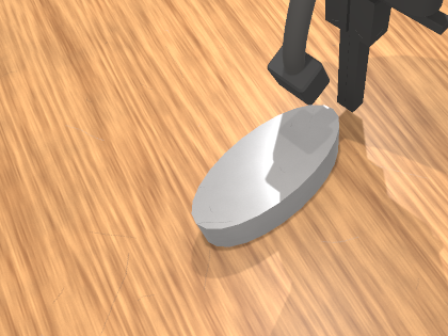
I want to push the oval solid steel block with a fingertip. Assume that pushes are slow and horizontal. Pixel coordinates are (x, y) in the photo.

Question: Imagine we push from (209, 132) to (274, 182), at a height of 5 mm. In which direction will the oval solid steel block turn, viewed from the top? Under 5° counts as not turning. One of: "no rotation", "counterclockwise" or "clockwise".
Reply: no rotation
